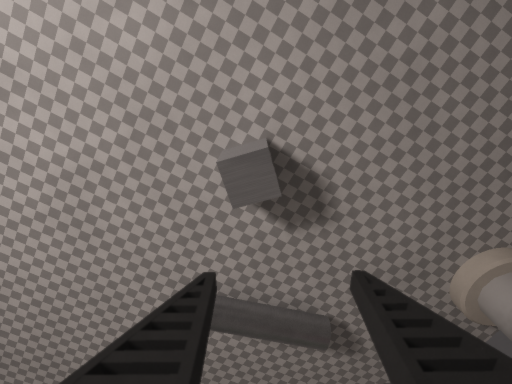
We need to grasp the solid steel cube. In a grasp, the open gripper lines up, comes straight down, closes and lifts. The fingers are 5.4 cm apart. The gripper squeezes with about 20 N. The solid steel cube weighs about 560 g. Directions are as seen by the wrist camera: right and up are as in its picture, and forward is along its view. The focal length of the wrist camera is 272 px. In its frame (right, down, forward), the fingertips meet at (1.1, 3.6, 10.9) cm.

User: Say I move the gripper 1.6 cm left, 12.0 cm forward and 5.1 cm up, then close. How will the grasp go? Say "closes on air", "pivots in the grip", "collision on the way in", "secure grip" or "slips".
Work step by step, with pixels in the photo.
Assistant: Open fingertips: (218, 174) and (282, 173)
Their height above the table: 2.6 cm
Way in: clear.
The fingers overlap it by 1.6 cm from their tips.
Width at the pads: 4.5 cm
Once gripped, the pads press on it about 15° from head-on.
Weight: about 560 g
Center of mass: (250, 171), 0.1 cm horizontally from the middle of where it's gripped
The pads can hold that.
Answer: secure grip

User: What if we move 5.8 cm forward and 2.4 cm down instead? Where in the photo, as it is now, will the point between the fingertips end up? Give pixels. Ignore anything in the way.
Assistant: (273, 288)

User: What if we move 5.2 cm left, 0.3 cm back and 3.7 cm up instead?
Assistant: (151, 188)

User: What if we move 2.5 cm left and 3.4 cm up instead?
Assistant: (221, 196)

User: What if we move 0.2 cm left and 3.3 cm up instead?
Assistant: (278, 198)

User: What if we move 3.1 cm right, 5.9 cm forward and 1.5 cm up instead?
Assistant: (323, 224)

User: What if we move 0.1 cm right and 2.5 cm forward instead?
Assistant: (280, 264)

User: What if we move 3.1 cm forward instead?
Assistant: (277, 261)

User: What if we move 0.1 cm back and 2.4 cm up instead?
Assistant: (283, 221)
